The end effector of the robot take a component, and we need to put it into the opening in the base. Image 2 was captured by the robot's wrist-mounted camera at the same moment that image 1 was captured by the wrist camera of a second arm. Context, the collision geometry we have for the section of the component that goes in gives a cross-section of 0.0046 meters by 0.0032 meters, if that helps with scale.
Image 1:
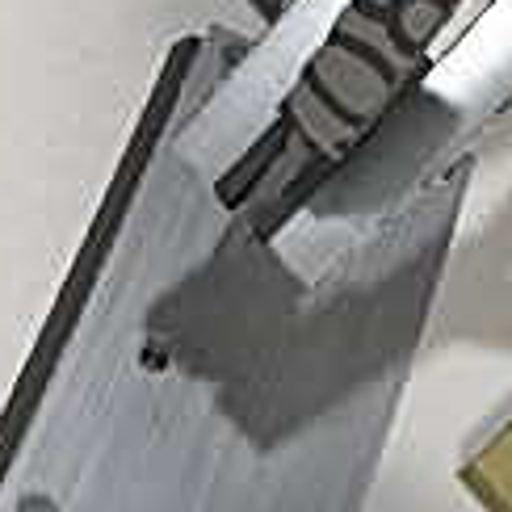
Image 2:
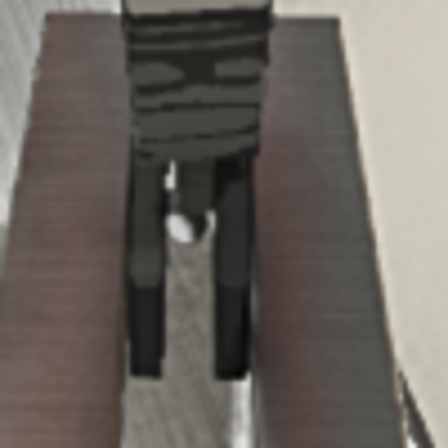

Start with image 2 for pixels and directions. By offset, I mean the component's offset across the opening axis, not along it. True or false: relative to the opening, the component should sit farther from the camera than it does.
True
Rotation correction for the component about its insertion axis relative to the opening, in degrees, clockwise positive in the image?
-18
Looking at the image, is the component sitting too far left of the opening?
No
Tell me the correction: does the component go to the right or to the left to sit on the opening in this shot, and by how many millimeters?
To the left, 1.1 millimeters
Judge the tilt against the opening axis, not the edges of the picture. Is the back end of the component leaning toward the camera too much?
Yes
